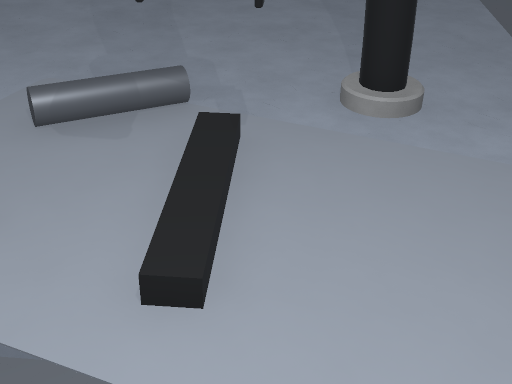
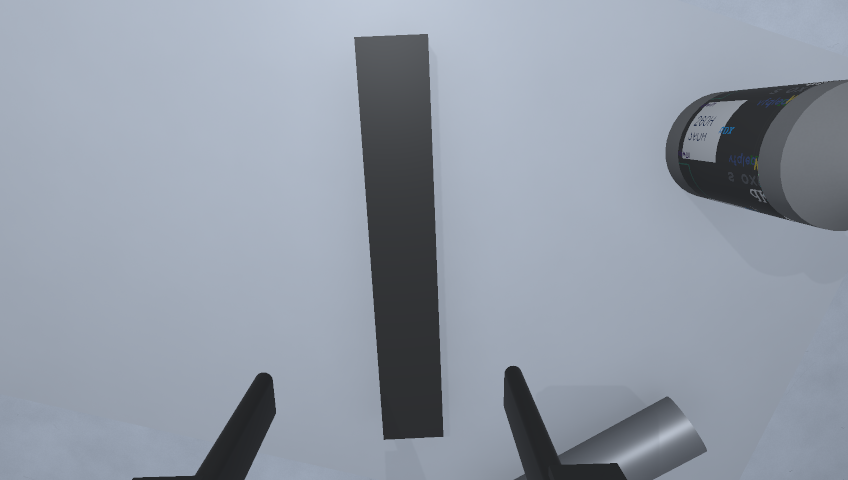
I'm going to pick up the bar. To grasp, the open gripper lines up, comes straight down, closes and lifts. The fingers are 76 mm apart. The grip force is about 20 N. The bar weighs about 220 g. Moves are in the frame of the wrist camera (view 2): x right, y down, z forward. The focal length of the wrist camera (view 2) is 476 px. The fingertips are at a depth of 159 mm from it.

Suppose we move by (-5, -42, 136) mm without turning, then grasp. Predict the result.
It's held firmly, and lifts cleanly.
